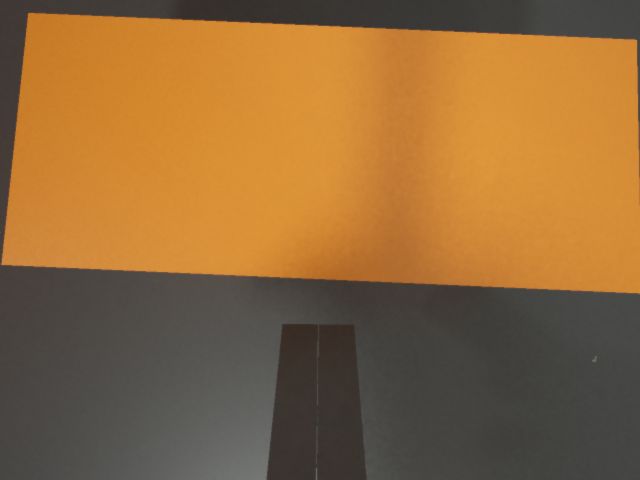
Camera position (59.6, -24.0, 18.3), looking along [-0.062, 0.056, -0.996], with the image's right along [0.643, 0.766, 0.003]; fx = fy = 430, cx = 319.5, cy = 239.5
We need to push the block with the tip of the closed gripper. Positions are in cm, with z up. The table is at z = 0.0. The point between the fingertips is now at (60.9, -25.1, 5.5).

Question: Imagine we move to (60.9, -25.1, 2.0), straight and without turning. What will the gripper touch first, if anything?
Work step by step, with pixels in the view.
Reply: Path of the gripper's tip: (318, 336) to (318, 323)
Height above the table: 5.5 cm to 2.0 cm
Nothing is in the way.
Answer: Nothing

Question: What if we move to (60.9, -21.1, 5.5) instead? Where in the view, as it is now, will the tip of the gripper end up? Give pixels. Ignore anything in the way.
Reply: (420, 248)

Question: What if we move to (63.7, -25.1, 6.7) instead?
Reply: (388, 427)
